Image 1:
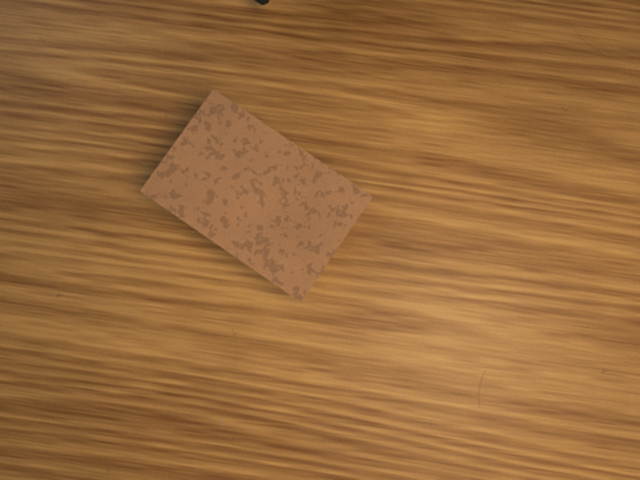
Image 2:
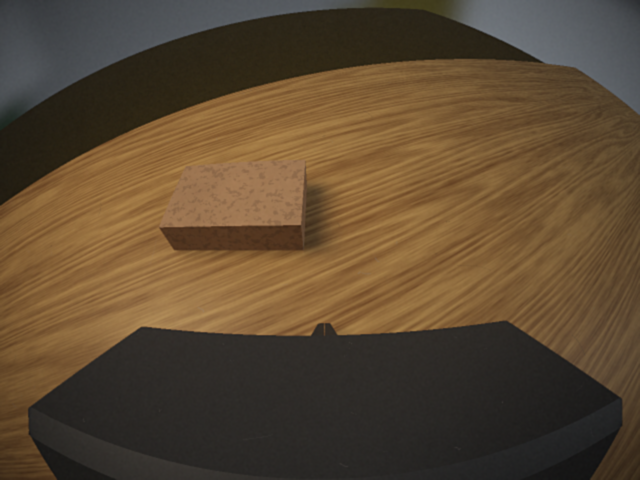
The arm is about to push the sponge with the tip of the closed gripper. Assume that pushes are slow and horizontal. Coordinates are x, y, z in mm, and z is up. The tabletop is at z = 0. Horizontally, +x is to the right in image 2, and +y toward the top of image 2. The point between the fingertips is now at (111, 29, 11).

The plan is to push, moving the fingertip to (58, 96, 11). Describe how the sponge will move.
It slides along with almost no turn.
